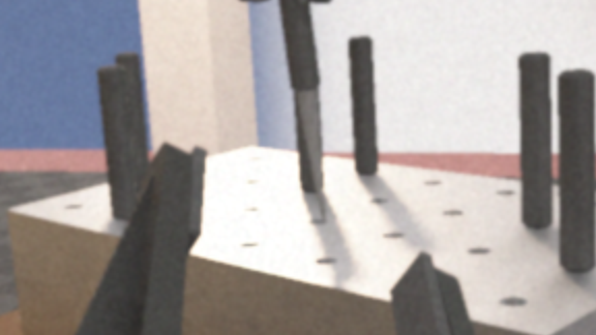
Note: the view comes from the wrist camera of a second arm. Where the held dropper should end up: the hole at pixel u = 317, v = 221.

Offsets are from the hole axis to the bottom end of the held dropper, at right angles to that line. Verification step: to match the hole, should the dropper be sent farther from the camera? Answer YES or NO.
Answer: YES
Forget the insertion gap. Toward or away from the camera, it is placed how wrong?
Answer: Too much toward the camera
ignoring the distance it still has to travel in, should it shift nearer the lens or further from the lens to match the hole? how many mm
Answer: further from the lens, 9.9 mm
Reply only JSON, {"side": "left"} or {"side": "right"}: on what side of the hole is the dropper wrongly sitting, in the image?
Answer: {"side": "right"}
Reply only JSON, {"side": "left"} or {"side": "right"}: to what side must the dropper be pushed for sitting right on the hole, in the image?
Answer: {"side": "left"}
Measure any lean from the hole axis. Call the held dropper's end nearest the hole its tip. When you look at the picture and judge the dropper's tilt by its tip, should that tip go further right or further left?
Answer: The tip should go further left.
